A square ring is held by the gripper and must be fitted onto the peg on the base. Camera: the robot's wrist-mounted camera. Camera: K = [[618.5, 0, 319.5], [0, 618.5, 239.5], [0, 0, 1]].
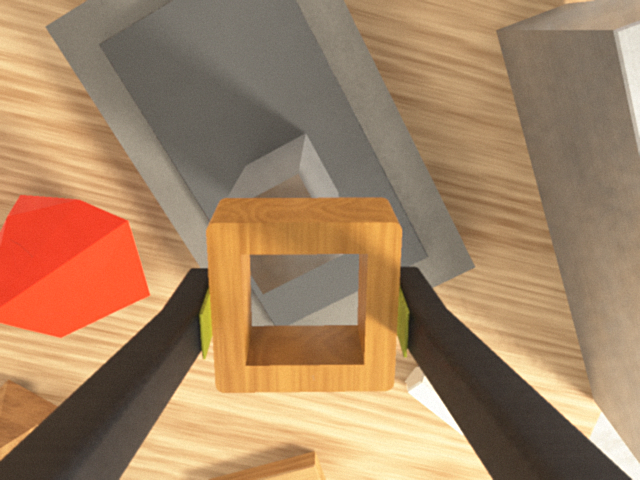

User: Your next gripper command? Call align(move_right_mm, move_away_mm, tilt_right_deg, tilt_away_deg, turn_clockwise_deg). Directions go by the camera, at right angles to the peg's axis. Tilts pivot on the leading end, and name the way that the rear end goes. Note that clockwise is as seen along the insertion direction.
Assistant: align(-7.1, -6.0, -2, 0, -29)
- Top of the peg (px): [280, 236]
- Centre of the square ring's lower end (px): [304, 276]
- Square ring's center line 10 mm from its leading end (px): [304, 295]
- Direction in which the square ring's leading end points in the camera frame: [-0.03, -0.33, 0.94]
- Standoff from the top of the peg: 8.8 mm
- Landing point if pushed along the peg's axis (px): [305, 263]
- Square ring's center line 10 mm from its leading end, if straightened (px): [303, 294]
